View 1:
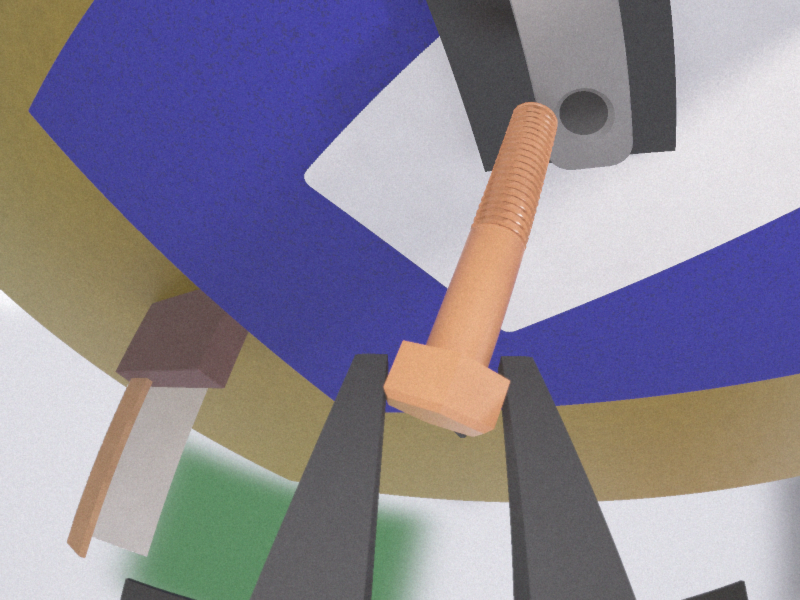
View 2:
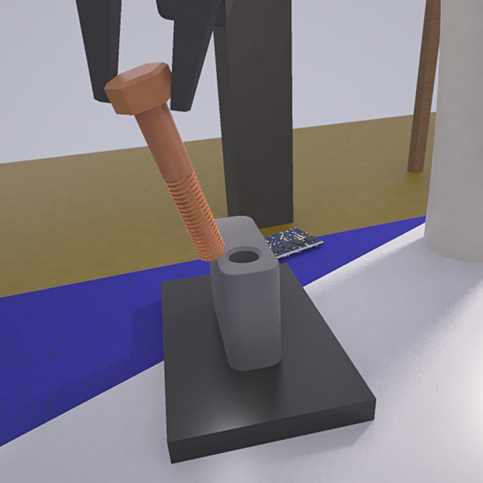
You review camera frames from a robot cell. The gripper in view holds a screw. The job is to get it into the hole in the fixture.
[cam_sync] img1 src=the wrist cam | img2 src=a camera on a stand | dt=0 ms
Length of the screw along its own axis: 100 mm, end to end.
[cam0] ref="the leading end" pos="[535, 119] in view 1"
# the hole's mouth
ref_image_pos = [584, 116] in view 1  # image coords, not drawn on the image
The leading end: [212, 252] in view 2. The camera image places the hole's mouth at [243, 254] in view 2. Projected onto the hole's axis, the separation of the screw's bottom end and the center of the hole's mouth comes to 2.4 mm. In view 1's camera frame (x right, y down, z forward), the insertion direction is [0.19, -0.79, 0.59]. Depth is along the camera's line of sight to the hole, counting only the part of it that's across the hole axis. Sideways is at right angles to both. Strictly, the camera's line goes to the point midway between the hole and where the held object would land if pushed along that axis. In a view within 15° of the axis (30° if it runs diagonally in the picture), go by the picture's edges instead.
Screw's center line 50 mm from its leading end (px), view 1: [498, 236]
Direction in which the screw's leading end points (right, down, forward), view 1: [0.37, -0.86, 0.34]
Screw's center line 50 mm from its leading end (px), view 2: [179, 176]
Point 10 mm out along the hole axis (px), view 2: [242, 238]
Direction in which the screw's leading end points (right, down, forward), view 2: [0.29, 0.77, 0.58]
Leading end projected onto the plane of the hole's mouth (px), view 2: [213, 256]
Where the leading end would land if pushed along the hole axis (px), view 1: [535, 116]

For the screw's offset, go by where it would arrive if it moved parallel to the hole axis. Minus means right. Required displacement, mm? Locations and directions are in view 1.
-16.8 mm

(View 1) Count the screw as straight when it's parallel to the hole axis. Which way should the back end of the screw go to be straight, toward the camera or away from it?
Toward the camera, by 9°.

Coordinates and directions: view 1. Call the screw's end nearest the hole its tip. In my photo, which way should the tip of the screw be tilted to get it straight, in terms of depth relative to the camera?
Away from the camera

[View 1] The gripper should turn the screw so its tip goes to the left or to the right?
So the tip goes to the left.

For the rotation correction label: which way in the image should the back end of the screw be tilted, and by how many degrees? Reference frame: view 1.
Right, 16°

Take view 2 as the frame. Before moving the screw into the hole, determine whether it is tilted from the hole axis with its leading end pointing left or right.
Right

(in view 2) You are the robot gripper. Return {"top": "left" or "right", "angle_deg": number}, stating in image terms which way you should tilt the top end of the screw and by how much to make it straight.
{"top": "right", "angle_deg": 14}
